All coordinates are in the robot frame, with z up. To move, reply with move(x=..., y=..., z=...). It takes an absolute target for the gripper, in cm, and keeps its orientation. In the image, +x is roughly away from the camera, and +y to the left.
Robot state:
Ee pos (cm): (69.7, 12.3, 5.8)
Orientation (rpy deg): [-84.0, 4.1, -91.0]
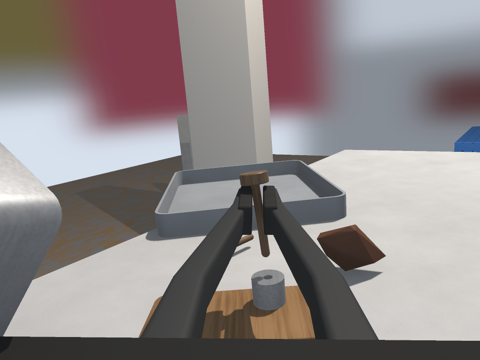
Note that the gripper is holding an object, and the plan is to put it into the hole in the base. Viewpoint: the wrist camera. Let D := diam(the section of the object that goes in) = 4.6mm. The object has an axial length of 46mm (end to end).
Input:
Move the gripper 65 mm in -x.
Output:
move(x=63.2, y=12.3, z=5.8)
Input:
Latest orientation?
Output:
[-84.0, 4.1, -91.0]
